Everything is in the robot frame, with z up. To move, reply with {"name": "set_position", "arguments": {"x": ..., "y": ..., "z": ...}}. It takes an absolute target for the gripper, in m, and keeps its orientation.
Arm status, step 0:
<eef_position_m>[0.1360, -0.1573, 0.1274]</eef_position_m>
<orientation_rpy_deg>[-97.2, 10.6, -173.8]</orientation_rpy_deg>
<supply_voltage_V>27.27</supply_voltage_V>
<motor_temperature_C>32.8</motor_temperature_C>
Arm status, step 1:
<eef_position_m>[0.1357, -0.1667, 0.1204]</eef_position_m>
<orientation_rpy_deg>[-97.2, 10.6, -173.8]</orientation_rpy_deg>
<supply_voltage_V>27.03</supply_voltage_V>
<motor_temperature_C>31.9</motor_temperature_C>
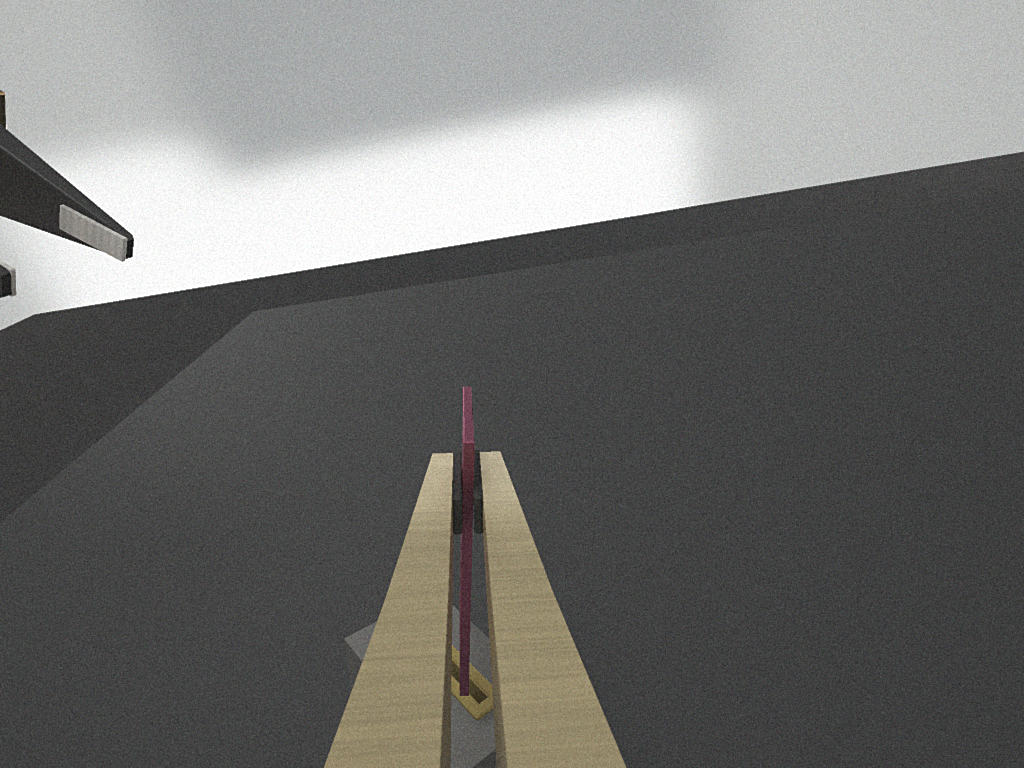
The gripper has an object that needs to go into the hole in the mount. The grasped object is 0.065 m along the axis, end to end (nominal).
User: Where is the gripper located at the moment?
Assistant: [0.1357, -0.1667, 0.1204]
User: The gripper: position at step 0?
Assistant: [0.1360, -0.1573, 0.1274]
